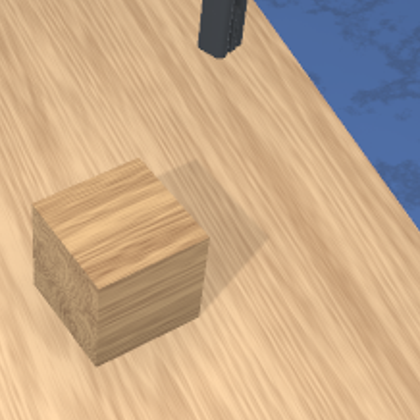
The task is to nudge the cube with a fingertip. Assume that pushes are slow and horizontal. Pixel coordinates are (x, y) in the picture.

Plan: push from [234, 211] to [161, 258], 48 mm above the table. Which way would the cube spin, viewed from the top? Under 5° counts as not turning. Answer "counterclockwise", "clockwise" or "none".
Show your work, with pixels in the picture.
In the picture, it goes mostly left.
The center of mass is at [117, 262]. Projected to the push's height, it's at [118, 239].
The push's line passes below the center of mass.
Pushing left, below the center of mass, turns it clockwise.
Answer: clockwise
